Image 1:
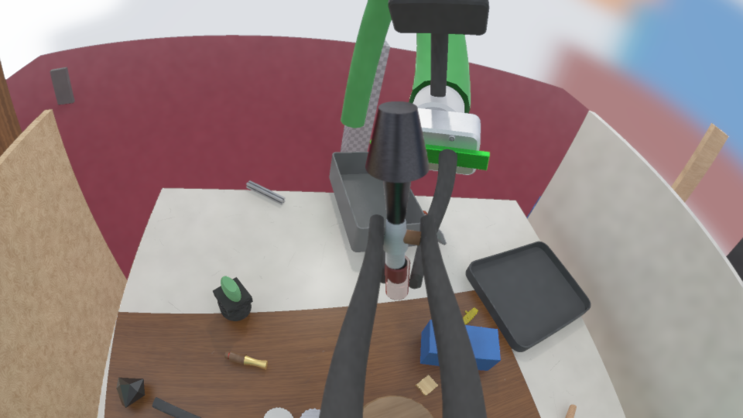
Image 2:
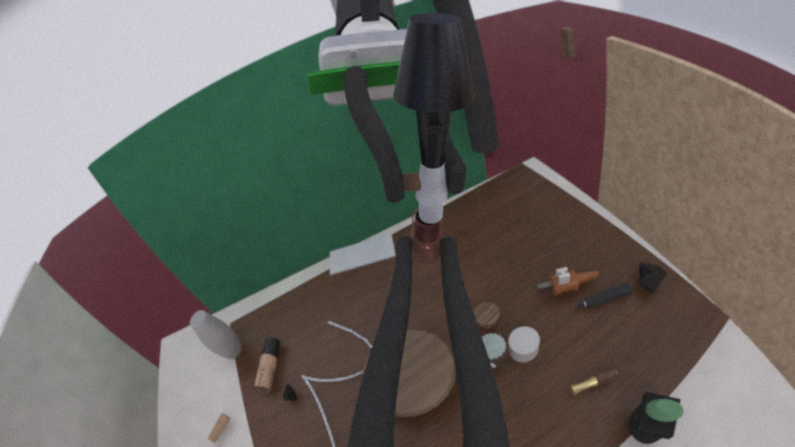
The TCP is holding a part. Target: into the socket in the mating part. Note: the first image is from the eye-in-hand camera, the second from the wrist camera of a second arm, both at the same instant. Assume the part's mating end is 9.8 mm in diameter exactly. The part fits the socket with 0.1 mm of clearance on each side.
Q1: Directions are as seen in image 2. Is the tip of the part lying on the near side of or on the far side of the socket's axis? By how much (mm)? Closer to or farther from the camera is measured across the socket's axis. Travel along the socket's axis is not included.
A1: Far side, 0.4 mm
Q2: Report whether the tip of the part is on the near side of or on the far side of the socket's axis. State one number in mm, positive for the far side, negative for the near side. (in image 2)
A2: +0.4
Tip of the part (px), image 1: x=394, y=262
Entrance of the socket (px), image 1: x=397, y=262
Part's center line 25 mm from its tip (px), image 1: x=396, y=223
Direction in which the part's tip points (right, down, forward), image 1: [0.02, 0.81, 0.59]
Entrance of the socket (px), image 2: x=427, y=216
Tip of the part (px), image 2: x=430, y=215
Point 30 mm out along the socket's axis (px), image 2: x=429, y=156
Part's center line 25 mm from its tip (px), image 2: x=432, y=167
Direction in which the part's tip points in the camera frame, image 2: [0.04, 0.69, 0.72]
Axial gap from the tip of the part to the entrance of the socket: 0.3 mm
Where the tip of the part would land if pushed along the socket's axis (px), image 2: x=430, y=216
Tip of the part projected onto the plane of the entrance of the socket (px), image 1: x=394, y=262
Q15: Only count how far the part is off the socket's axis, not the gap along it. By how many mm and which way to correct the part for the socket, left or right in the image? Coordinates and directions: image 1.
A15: 1.4 mm right
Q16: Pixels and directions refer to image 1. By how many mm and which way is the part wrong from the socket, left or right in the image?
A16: 1.4 mm left
